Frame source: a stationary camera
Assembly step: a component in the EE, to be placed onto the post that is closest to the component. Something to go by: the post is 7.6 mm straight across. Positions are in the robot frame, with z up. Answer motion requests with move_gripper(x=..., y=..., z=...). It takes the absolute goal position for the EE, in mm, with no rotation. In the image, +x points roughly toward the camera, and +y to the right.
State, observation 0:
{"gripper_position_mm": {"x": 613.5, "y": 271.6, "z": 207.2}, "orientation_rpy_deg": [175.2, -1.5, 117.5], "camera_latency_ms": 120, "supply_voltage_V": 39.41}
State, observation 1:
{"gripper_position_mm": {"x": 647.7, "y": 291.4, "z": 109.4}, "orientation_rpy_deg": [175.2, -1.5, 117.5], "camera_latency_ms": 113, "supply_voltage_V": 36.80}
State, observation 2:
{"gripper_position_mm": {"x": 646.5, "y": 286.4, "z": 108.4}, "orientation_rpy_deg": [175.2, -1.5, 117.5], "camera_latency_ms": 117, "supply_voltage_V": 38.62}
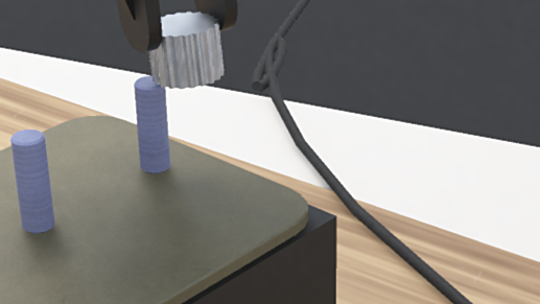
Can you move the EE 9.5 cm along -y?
move_gripper(x=646.5, y=191.4, z=108.4)

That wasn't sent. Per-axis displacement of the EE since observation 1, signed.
{"x": -1.2, "y": -5.0, "z": -1.0}
